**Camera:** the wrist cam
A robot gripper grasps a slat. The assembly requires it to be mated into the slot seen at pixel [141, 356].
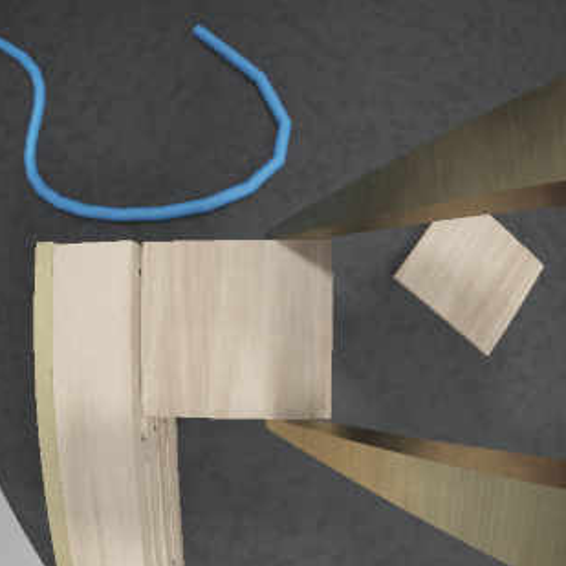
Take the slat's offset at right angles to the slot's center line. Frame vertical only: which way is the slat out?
Toward the top

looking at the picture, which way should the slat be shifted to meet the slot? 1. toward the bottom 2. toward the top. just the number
1

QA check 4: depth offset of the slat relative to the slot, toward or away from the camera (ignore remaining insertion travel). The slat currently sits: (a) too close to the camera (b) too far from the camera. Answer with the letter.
a

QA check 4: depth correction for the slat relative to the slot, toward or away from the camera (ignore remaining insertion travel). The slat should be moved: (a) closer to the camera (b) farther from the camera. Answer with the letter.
b
